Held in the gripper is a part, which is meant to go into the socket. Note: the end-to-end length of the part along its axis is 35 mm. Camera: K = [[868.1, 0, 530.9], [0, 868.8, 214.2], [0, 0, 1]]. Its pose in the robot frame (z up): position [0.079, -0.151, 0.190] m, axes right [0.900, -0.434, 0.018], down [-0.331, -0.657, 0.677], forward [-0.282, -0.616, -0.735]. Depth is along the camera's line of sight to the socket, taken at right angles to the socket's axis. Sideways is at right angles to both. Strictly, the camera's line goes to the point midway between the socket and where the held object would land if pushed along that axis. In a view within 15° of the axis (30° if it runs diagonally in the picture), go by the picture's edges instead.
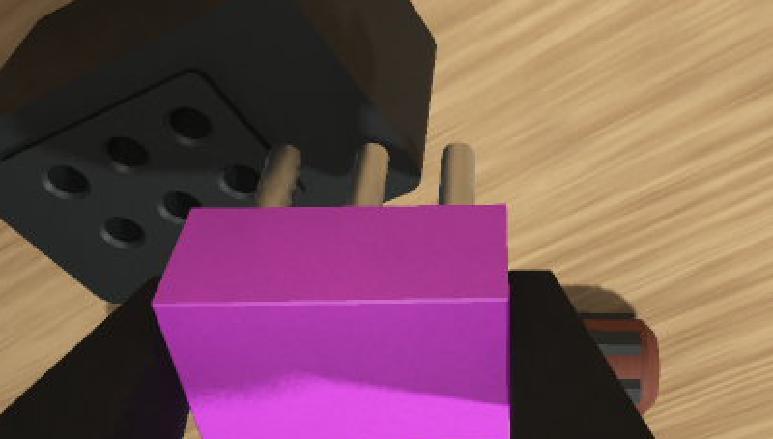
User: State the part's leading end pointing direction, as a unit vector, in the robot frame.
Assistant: [-0.04, -0.04, -1.00]
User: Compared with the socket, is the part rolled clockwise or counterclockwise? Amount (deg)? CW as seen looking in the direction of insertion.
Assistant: 27 degrees clockwise
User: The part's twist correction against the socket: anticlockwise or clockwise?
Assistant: The twist correction is anticlockwise.
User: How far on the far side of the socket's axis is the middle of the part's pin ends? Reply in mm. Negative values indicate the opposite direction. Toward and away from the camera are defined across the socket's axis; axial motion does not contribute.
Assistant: -19
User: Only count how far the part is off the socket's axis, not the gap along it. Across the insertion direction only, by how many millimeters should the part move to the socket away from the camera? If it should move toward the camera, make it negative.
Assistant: +19 mm
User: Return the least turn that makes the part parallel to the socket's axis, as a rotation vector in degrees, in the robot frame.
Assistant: [2, -2, 0]
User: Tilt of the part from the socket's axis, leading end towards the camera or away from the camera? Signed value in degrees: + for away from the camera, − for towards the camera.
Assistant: 3
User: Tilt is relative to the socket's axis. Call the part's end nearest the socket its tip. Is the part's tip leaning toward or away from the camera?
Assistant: It's leaning away from the camera.
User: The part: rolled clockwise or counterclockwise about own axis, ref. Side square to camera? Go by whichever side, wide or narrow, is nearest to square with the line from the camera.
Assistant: Counterclockwise
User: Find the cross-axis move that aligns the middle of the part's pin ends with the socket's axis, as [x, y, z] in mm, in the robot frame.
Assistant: [-34.3, 11.2, 0.0]
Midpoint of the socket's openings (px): (153, 182)
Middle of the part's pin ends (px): (376, 191)
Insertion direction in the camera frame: [-0.02, -0.68, 0.74]
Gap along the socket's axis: 8 mm
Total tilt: 3 degrees
